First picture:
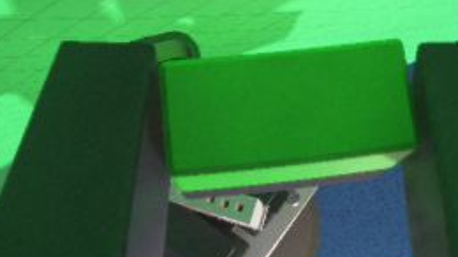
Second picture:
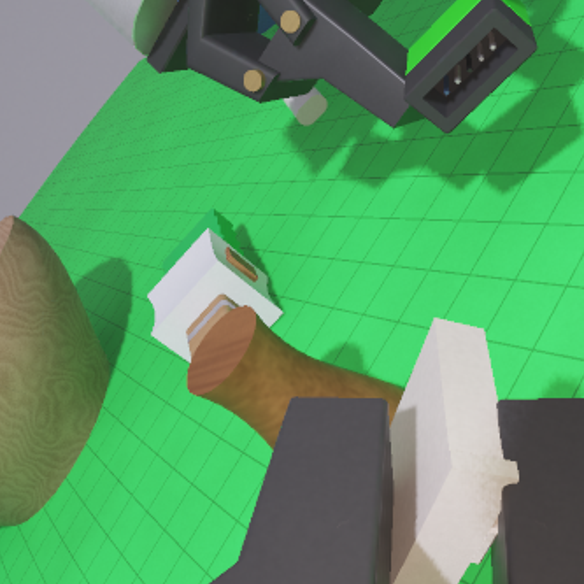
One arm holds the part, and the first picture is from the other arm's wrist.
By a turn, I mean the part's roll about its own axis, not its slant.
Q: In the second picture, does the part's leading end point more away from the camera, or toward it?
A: away
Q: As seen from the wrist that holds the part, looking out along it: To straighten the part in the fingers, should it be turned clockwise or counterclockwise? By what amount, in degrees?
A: 19 deg counterclockwise
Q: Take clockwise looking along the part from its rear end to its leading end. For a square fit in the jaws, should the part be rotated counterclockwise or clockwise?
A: counterclockwise
